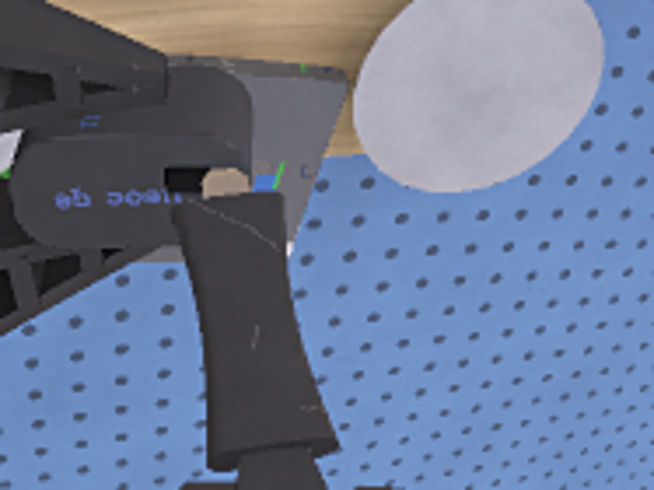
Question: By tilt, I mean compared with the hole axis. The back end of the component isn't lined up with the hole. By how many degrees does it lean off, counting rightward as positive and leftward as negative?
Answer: +10°
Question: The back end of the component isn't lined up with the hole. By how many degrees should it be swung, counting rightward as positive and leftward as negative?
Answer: -10°
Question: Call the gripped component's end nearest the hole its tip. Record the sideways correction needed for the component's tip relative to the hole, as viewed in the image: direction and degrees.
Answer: Right, 10°
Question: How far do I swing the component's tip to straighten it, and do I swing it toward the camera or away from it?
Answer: 10°, away from the camera
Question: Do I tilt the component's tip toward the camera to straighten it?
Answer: No.
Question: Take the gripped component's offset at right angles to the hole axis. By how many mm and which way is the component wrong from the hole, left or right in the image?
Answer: 3.8 mm right
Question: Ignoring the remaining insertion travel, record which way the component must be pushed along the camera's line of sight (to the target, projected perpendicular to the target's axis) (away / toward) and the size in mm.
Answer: Away, 8.1 mm
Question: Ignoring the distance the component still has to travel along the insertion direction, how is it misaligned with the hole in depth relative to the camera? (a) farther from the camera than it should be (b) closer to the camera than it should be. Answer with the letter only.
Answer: b
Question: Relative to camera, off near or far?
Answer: Near
